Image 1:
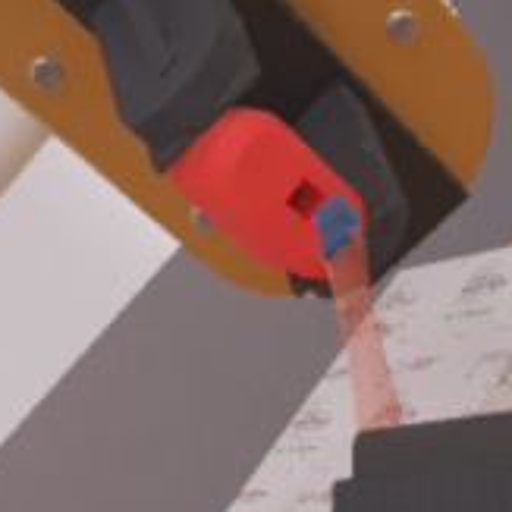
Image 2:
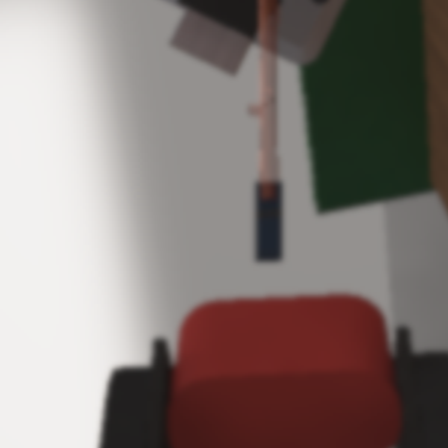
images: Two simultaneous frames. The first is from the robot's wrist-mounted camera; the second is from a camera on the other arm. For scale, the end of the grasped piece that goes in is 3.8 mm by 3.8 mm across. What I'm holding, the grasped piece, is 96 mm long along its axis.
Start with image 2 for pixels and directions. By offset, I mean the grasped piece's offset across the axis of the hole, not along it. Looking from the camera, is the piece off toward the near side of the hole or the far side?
Near side
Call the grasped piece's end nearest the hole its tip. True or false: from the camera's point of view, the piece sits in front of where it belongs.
True
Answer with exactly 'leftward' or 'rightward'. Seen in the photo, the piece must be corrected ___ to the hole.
rightward
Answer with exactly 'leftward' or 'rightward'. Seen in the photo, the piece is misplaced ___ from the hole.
leftward
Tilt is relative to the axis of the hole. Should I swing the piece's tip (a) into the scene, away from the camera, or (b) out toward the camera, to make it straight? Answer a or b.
b
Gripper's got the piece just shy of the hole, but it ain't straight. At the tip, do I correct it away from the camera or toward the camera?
Toward
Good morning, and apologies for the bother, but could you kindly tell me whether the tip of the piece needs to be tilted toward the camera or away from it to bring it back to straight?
Toward
